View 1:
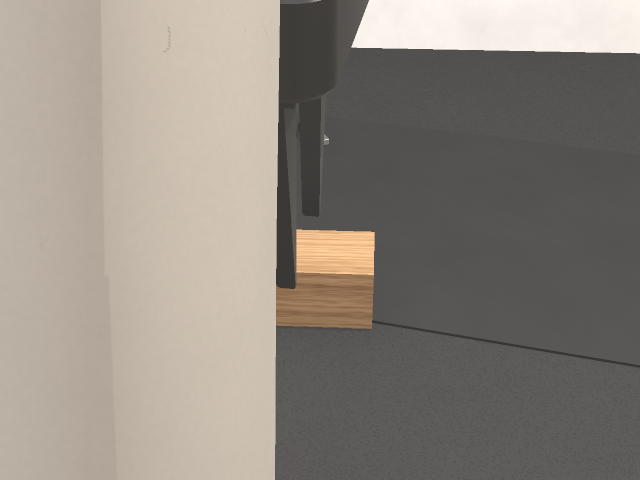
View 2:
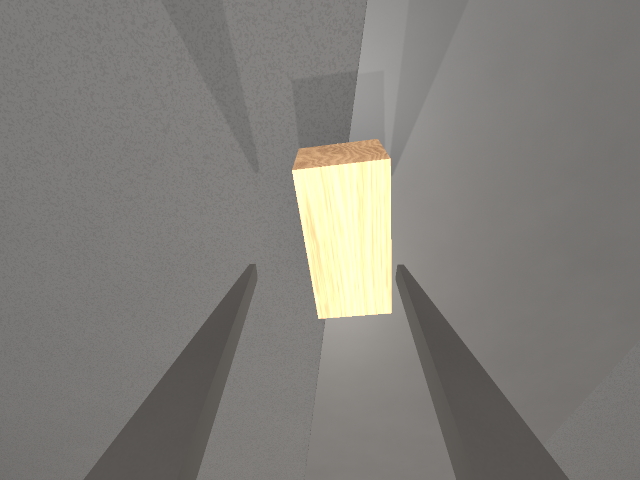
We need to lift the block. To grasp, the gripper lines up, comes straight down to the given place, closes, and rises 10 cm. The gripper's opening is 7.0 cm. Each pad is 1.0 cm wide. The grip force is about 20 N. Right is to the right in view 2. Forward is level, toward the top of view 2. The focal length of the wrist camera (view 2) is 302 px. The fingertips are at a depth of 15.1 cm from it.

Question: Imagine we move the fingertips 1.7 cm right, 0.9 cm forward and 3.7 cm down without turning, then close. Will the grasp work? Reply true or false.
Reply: true

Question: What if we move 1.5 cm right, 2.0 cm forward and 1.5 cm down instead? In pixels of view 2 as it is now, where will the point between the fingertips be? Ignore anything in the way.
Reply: (355, 221)

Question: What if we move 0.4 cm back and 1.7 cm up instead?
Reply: (325, 300)

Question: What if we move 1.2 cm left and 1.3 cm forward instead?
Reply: (301, 247)

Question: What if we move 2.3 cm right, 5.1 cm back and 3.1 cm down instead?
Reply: (359, 303)
